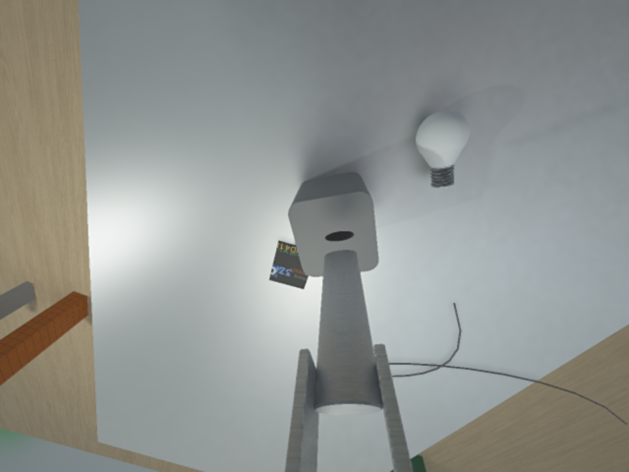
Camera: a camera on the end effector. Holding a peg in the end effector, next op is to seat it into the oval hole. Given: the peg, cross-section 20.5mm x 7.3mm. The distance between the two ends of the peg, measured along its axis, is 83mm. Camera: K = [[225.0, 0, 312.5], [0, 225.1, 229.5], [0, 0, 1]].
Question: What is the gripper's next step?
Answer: It's lined up and straight, so guide it straight in.
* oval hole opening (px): [339, 236]
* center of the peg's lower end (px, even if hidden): [340, 254]
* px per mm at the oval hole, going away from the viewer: 1.2
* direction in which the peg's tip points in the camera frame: [0.08, -0.44, 0.89]
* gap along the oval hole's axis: 24.3 mm
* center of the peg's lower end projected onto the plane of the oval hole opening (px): [339, 236]
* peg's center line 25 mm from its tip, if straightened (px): [341, 280]
